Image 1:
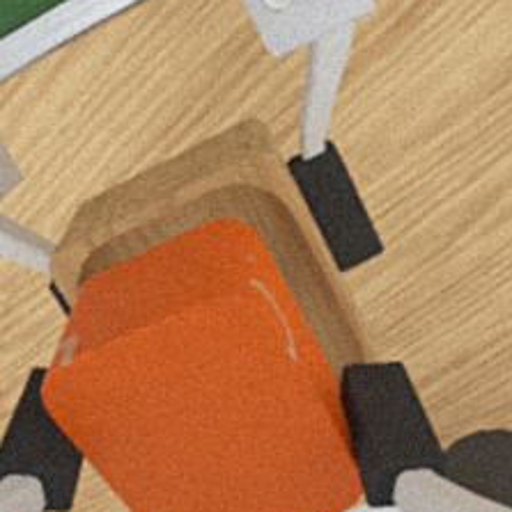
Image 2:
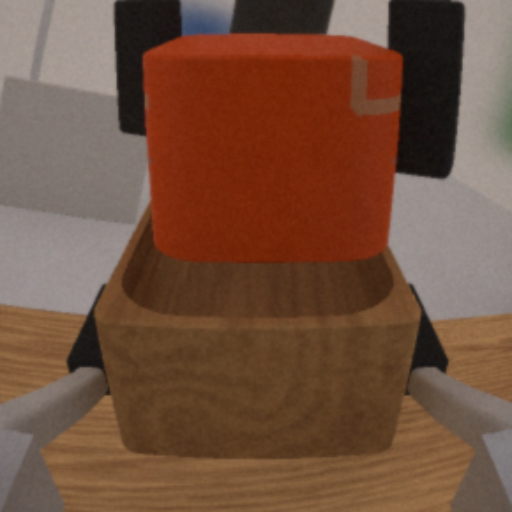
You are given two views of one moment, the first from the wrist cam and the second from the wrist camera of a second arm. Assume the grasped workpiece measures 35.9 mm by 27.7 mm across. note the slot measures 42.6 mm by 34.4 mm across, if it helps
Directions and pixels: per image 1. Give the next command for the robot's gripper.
It's lined up and straight, so push it straight in.

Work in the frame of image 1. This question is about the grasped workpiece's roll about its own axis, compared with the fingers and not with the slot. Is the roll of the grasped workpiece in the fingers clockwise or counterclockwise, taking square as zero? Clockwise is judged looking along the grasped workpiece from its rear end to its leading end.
counterclockwise

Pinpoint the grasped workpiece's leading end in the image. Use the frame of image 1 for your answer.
(211, 350)

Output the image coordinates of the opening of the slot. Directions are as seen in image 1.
(226, 333)

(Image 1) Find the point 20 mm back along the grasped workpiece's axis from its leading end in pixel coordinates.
(211, 440)

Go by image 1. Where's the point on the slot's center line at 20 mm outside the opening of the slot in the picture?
(229, 414)

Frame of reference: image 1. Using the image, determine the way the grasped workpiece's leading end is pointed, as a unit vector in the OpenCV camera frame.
[0.00, -0.27, 0.96]

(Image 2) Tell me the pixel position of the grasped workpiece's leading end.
(269, 201)

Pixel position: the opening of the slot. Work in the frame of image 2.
(257, 233)

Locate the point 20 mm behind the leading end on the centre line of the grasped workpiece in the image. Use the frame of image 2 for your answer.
(270, 57)

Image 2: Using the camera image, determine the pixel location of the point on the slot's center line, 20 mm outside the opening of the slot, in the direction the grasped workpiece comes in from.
(257, 99)

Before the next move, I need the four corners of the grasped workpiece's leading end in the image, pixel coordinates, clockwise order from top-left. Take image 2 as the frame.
(188, 161), (345, 161), (398, 260), (145, 261)

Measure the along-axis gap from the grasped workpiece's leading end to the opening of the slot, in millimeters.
5.8 mm

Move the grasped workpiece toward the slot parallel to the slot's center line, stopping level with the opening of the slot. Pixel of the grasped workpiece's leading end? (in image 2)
(268, 238)

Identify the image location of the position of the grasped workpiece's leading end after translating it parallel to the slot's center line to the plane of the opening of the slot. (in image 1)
(211, 329)

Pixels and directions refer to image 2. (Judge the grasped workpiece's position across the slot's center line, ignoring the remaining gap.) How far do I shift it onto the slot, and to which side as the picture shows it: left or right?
1.7 mm to the left

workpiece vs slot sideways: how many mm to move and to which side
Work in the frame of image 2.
1.7 mm, left
